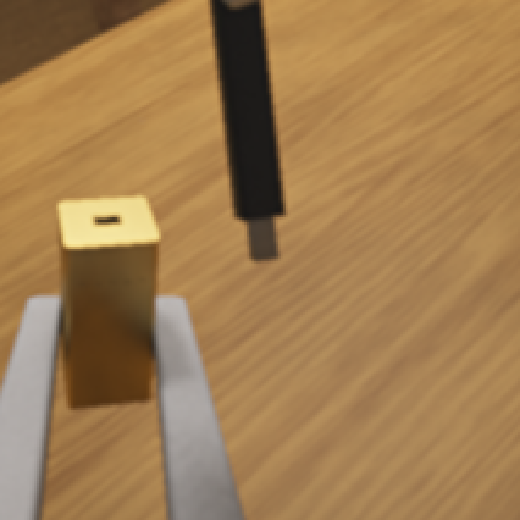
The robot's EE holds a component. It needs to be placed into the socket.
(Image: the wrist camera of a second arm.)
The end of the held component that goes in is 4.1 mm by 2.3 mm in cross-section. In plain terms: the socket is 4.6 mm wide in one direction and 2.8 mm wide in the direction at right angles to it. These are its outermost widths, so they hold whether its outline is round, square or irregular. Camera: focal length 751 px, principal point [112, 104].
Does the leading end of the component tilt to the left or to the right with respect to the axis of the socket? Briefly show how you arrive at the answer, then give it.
Leading end at [264, 259]
30 mm back along its center line: [243, 71]
If it were straight, that would be at [284, 84]
The difference has a component of 34.7 px to the left
At about 6.77 px/mm, that's 34.7 / 6.77 = 5.1 mm
Its rear end leans asin(5.1 / 30) = 10° that way, so its leading end points to the right
=> Right
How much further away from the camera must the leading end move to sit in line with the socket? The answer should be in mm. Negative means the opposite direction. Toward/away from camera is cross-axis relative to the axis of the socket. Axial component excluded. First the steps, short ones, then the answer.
Leading end at [264, 259], socket at [107, 220]
Gap along the axis ≈ 2.2 mm
Pushed straight in, it lands at [263, 270]
Its miss has a component of 38.2 px nearer to the camera
Scale that way ≈ 3.38 px/mm
Offset = 38.2 / 3.38 = 11.3 mm
=> 11.3
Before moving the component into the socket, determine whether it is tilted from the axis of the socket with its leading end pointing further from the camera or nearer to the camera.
Nearer
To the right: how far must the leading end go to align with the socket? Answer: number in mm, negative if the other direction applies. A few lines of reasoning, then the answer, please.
Leading end at [264, 259], socket at [107, 220]
Gap along the axis ≈ 2.2 mm
Pushed straight in, it lands at [263, 270]
Its miss has a component of 158.4 px to the right
Scale that way ≈ 5.98 px/mm
Offset = 158.4 / 5.98 = 26.5 mm
=> -26.5
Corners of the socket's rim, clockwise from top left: [93, 217], [118, 215], [121, 223], [95, 225]
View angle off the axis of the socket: 57 degrees
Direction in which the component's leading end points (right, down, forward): [0.12, 0.99, 0.02]
